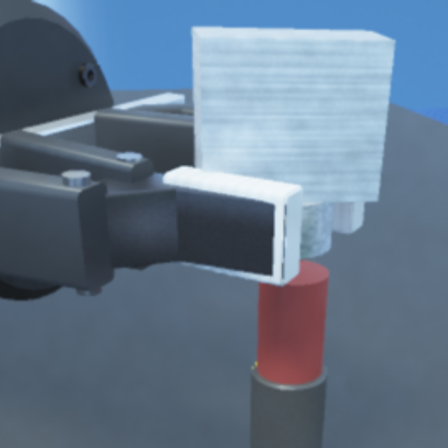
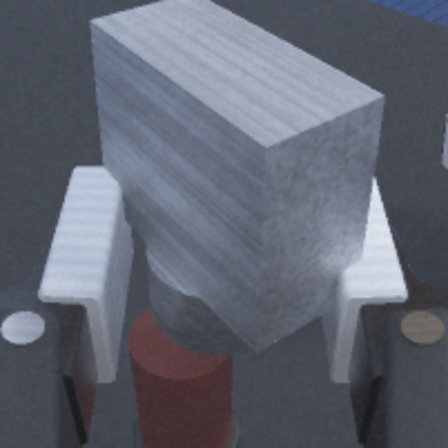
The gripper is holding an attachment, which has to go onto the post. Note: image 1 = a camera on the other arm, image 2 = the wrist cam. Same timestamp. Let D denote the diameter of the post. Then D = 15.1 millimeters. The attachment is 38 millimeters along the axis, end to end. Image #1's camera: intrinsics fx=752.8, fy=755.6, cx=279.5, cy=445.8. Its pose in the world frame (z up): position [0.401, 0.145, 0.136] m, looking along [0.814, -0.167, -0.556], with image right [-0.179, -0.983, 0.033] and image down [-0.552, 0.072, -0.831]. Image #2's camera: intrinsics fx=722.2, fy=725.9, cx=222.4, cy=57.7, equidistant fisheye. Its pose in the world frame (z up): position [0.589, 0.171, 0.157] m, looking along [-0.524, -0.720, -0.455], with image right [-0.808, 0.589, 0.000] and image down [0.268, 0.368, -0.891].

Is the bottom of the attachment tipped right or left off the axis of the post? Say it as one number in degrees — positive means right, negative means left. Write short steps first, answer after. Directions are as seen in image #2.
Bottom at (221, 302)
30 mm back along its center line: (222, 115)
If it were straight, that would be at (221, 115)
The difference has a component of 0.8 px right
At about 8.89 px/mm, that's 0.8 / 8.89 = 0.1 mm
Its top leans asin(0.1 / 30) = 0° that way
Final answer: 0
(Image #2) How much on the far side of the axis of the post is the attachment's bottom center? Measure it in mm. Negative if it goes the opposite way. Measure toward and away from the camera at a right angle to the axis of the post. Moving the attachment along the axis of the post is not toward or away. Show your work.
Image #2: bottom at (221, 302), post at (180, 338)
Image #1: bottom at (282, 244), post at (293, 271)
Let g be the gap along the axis, d the offset away from image #2's camera, and s the offset to the right in image #2
s ≈ 5.9 mm
In image #2 it looks 4.6 mm out along the axis: 0.65 g + 0.76 d - 0.03 s = 4.6
In image #1 it looks 5.3 mm out along the axis: 0.94 g - 0.13 d - 0.33 s = 5.3
Solving: g = 7.7 mm, d = -0.3 mm
Final answer: -0.3
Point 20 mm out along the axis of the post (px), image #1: (298, 175)
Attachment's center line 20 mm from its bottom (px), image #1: (286, 140)
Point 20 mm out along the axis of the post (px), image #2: (174, 234)
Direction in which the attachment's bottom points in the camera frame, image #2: [0.00, 0.89, 0.45]
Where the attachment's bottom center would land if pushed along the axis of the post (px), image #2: (221, 339)
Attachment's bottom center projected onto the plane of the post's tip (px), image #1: (281, 280)
